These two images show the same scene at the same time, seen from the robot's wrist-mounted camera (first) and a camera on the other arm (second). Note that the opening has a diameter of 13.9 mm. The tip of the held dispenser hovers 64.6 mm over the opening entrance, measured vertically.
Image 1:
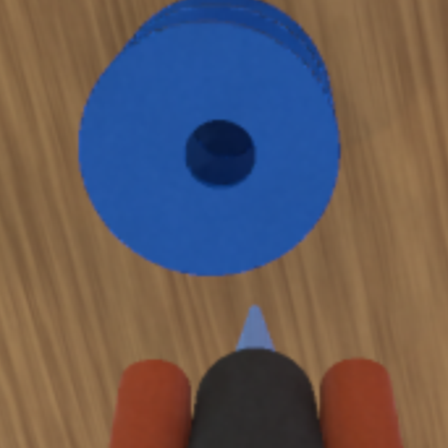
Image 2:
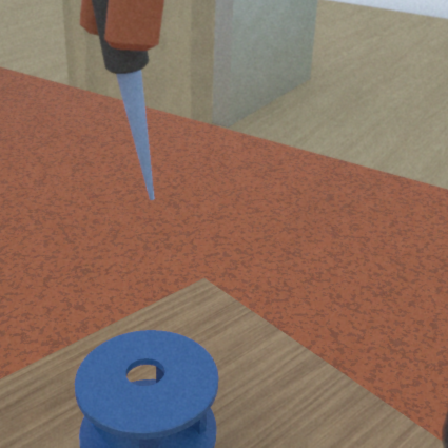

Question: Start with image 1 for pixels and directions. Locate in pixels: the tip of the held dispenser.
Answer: (254, 310)
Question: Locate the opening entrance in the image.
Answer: (220, 154)
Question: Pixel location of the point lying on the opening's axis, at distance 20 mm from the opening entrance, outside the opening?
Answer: (214, 181)
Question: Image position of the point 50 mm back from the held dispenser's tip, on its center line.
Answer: (255, 414)
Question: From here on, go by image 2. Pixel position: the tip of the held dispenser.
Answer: (152, 199)
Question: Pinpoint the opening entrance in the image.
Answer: (145, 371)
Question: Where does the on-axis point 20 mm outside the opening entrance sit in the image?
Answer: (144, 327)
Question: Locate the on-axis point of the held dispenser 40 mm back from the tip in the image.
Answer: (131, 85)
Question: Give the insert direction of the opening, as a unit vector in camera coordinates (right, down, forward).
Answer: [-0.03, 0.89, 0.45]
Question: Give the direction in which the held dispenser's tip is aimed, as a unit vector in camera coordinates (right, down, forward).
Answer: [0.10, 0.86, 0.50]
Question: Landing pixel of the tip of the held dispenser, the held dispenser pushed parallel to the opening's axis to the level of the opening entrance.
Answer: (154, 351)
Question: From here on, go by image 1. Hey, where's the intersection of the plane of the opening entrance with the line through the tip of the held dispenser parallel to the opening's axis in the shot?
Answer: (263, 192)
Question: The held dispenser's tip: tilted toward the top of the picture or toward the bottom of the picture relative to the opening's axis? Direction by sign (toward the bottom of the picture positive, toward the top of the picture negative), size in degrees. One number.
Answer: 8
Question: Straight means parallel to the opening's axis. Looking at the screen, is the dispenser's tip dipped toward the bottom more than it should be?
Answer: Yes
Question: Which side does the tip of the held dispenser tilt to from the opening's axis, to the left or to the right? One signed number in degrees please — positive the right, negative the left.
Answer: -1
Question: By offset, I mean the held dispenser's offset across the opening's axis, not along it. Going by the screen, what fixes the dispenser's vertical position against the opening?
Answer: Bring it higher
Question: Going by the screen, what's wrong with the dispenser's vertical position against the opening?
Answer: It's low
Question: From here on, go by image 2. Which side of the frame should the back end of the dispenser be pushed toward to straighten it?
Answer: Right
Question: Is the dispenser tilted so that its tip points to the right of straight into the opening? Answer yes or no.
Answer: yes
